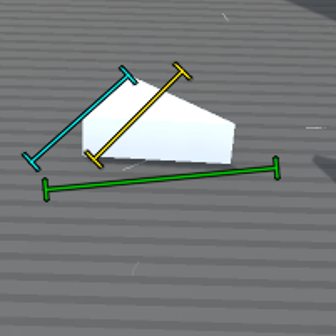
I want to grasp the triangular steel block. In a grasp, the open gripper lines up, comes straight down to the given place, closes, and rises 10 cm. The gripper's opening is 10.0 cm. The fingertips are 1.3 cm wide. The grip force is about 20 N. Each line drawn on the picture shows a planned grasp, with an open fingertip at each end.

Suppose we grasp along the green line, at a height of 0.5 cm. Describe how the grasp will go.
The fingers miss it, and close on air.
